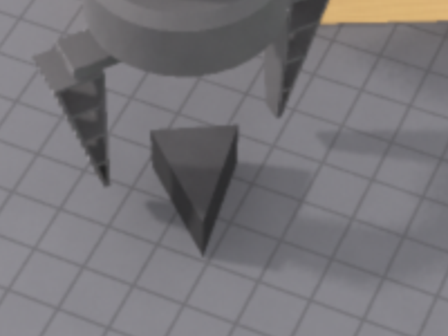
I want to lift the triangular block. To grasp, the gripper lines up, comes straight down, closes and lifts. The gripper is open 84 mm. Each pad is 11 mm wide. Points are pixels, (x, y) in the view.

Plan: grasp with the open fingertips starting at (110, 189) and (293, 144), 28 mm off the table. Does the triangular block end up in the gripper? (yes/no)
no
